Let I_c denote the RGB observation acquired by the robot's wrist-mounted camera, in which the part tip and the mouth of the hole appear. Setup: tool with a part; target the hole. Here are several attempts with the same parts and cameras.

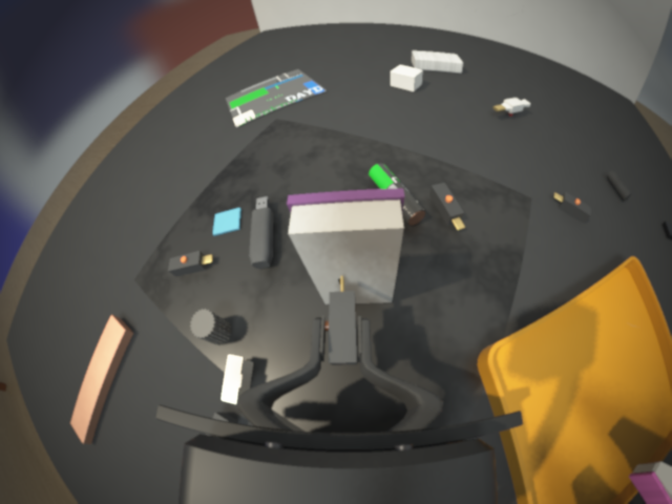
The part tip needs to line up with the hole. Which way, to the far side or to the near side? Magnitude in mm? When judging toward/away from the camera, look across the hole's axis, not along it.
Far side, 7.7 mm
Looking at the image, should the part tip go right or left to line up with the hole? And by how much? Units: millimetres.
Left, 0.5 mm
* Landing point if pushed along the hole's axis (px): x=342, y=274
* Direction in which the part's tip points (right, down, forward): [-0.01, -0.87, 0.49]

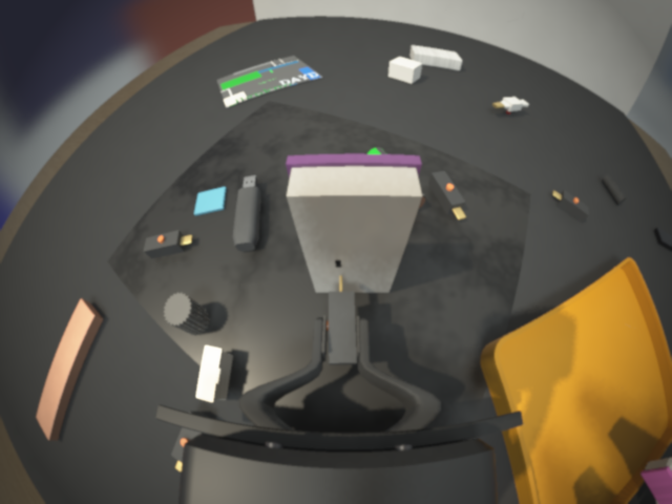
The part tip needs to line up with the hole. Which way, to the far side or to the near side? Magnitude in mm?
Near side, 8.4 mm
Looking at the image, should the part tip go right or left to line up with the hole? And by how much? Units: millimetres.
Left, 1.1 mm
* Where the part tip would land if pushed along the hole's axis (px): x=340, y=272
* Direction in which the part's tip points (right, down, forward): [-0.02, -0.88, 0.47]
